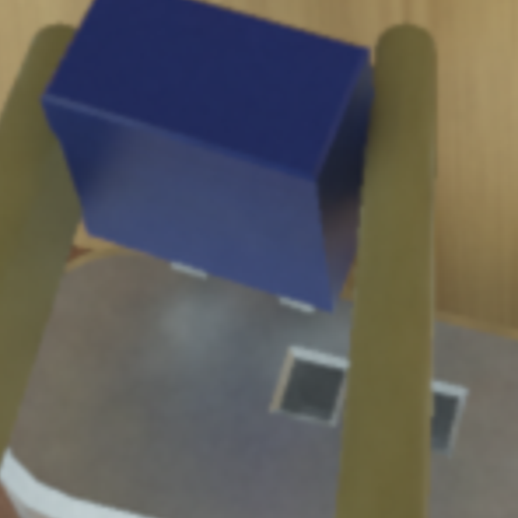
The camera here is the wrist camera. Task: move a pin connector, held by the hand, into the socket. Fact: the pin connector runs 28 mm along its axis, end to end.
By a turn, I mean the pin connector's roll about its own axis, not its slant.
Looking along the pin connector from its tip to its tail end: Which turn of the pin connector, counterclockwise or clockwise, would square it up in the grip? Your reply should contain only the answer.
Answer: Clockwise
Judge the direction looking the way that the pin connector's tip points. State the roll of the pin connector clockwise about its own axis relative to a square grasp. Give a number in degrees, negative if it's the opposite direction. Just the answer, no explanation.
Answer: +18
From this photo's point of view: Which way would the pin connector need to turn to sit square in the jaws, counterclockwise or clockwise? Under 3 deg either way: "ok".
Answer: Counterclockwise
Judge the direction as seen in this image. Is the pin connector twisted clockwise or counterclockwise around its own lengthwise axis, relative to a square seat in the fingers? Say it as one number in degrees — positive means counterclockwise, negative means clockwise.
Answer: -18
